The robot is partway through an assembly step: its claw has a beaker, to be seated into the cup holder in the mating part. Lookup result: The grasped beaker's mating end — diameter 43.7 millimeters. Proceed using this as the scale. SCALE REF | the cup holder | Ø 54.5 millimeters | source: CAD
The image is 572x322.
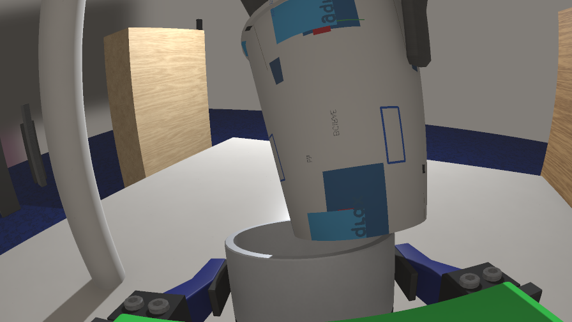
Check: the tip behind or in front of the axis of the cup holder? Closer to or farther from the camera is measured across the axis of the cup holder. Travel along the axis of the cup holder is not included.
in front
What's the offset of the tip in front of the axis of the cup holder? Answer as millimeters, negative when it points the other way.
8
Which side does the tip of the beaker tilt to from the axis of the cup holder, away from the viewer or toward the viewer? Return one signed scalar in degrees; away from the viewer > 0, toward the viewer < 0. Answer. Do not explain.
-4
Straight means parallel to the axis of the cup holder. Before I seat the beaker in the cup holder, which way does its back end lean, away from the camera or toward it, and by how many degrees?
Away from the camera, by 4 degrees.
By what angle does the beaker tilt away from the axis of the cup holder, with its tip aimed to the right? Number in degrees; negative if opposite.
3
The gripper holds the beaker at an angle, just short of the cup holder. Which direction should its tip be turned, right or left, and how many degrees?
Left, 3 degrees
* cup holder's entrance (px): (309, 232)
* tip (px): (360, 225)
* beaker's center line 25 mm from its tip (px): (350, 150)
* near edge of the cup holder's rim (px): (301, 255)
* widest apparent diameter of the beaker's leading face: 133 px
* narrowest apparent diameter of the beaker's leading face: 21 px
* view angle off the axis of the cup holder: 77 degrees
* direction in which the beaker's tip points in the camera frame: [0.12, 0.99, -0.11]
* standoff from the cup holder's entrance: 3 mm
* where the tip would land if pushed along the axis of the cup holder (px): (360, 234)
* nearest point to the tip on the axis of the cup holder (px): (308, 224)
